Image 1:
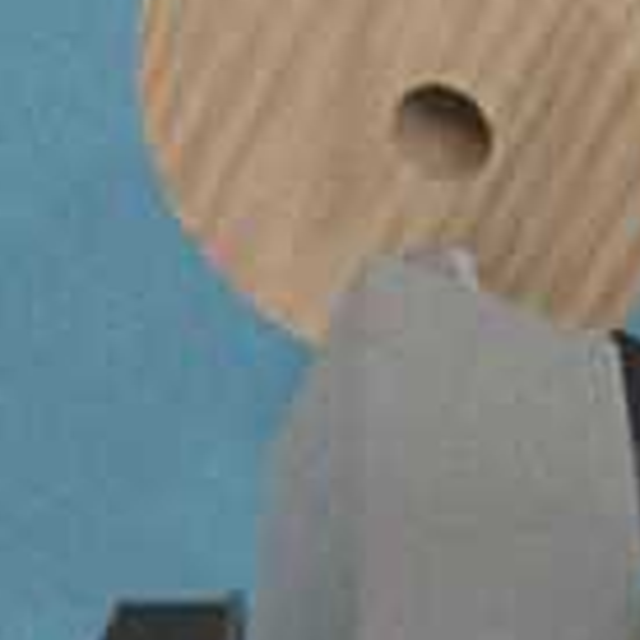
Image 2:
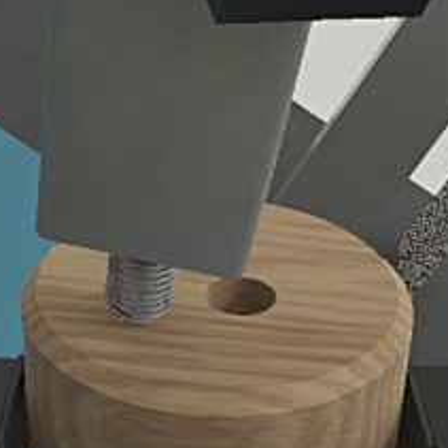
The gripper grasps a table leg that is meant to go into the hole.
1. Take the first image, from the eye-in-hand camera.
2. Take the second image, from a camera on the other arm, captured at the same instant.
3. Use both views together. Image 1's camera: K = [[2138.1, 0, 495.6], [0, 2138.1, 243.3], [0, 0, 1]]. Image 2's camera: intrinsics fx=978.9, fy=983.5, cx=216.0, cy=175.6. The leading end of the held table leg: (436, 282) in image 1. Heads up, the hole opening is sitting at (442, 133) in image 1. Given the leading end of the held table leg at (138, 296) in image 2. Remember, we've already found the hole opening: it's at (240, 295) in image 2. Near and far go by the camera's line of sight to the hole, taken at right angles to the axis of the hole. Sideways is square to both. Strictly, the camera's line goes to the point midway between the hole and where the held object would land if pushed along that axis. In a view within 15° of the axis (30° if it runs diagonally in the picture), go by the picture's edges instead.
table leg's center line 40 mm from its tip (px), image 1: (446, 582)
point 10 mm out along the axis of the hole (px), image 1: (394, 188)
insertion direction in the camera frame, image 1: [0.33, -0.46, 0.82]
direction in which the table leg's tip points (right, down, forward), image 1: [-0.04, -0.47, 0.88]
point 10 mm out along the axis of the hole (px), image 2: (244, 220)
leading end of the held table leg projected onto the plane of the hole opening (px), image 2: (138, 311)
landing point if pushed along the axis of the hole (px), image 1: (444, 271)
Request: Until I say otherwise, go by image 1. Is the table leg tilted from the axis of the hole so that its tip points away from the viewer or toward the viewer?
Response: away
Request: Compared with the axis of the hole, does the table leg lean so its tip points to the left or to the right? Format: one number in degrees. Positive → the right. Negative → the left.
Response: -17
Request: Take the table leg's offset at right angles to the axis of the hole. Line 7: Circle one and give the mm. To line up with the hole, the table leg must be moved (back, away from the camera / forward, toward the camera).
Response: Forward, toward the camera, 10.3 mm
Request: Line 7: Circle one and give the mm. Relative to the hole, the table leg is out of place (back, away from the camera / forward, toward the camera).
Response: Back, away from the camera, 10.3 mm
